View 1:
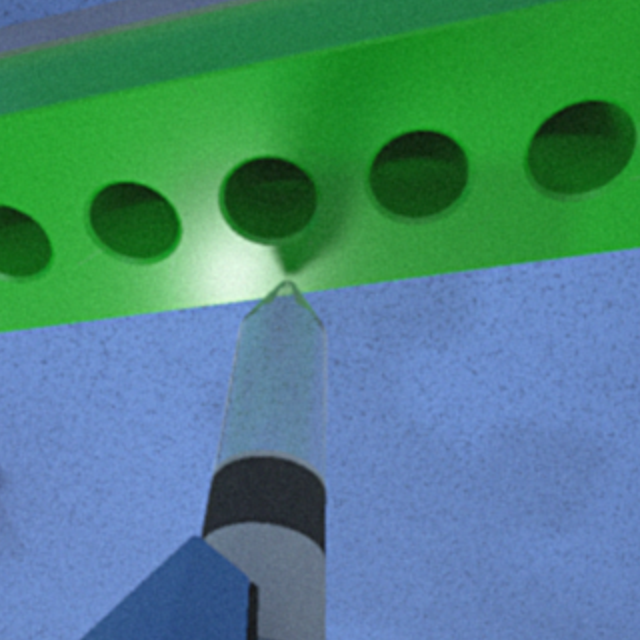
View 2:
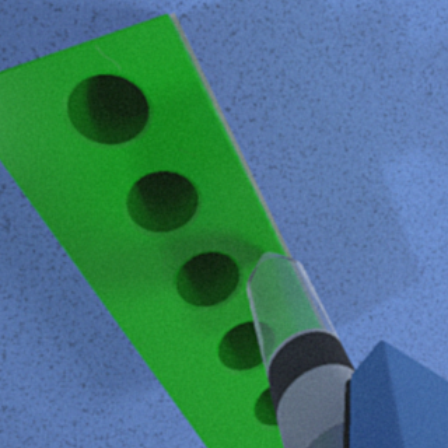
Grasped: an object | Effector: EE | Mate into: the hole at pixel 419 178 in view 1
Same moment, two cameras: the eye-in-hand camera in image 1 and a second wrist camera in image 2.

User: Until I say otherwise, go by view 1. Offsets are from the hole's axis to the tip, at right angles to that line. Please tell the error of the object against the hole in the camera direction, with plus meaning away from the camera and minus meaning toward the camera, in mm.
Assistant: +20.7 mm
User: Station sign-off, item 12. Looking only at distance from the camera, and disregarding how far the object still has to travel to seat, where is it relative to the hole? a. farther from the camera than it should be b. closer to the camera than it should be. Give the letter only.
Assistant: a
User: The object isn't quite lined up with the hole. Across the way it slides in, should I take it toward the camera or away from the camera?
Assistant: toward
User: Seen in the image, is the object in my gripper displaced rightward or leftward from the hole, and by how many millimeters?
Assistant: Leftward, 25.6 mm
